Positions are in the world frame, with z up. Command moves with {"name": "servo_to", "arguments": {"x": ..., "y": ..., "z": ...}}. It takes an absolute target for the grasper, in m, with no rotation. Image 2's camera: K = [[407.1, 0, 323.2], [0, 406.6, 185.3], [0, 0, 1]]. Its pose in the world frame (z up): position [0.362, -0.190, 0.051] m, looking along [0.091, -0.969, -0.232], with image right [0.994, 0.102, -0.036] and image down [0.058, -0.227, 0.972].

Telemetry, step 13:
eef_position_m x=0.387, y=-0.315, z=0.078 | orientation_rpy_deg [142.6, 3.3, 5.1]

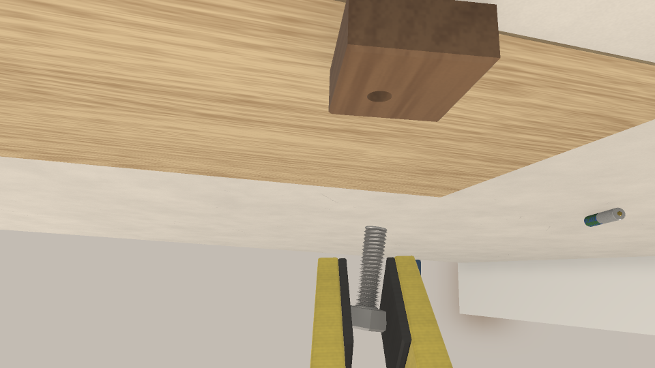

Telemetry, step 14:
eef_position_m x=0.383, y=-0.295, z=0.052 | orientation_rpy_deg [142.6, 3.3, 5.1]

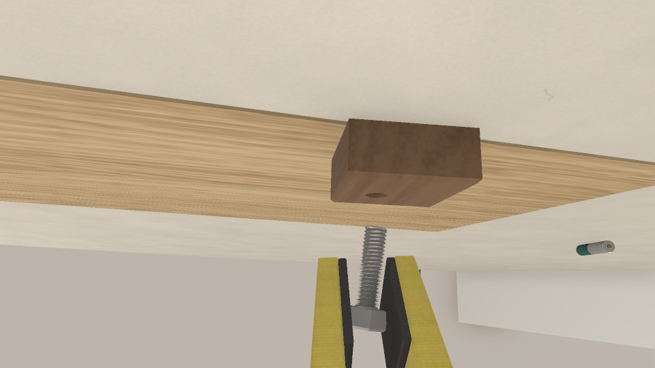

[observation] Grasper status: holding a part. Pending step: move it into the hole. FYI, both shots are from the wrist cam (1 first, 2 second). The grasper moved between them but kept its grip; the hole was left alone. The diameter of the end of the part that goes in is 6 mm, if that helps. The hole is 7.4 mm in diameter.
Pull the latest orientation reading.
[142.6, 3.3, 5.1]
